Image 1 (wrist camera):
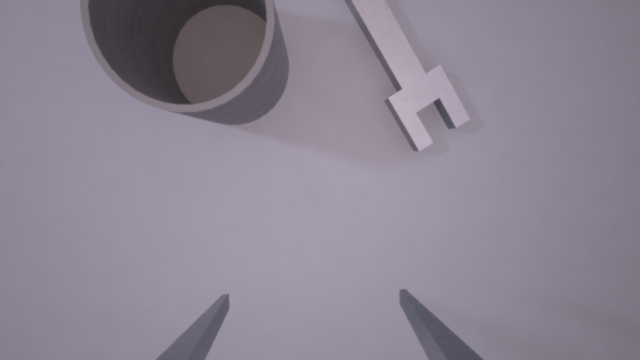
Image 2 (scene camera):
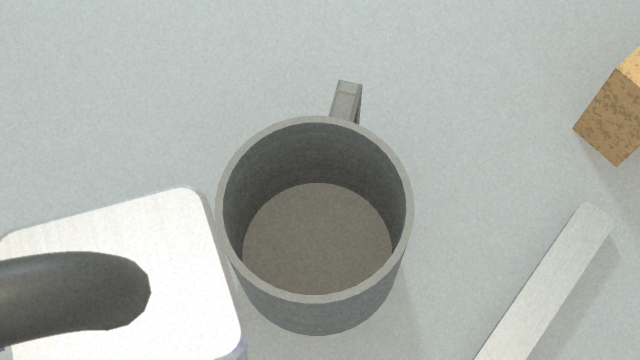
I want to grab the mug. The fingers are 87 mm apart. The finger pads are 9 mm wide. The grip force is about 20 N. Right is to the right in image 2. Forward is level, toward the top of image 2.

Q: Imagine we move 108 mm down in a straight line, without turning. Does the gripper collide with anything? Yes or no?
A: Yes
